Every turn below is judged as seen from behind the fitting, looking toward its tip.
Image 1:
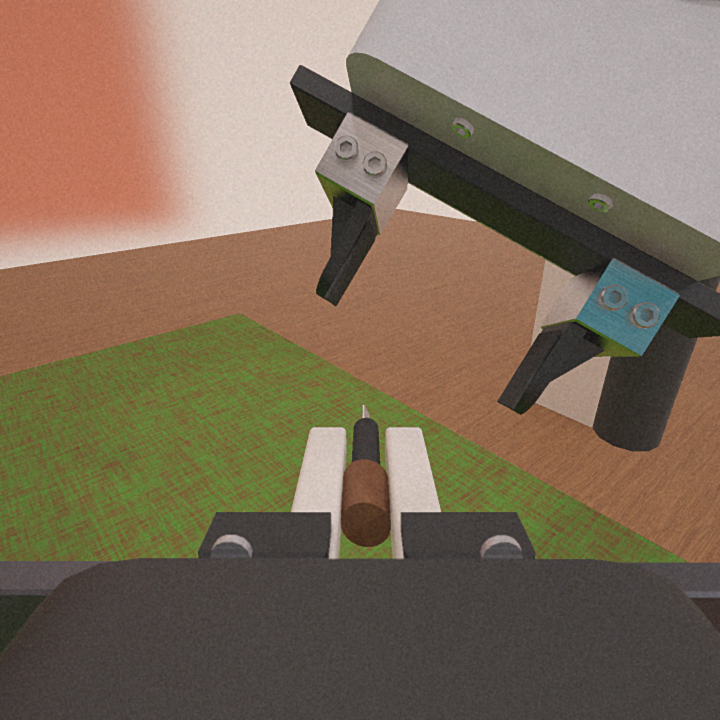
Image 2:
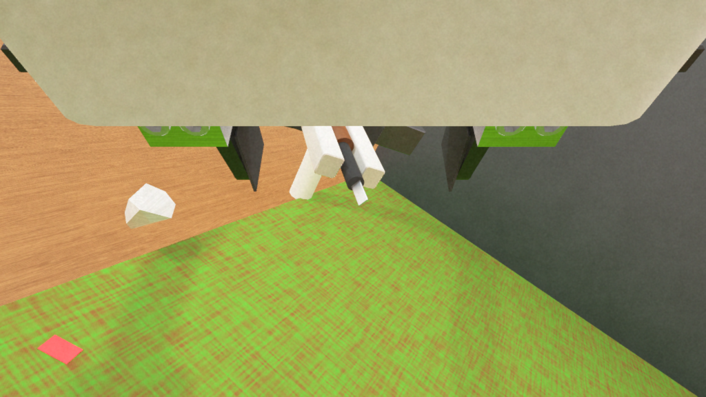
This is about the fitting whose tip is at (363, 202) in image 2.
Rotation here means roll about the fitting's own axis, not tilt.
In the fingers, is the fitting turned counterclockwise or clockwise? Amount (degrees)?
24 deg counterclockwise

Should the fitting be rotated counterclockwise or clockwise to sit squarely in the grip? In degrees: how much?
24 deg clockwise

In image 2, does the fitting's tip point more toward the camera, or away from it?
Toward
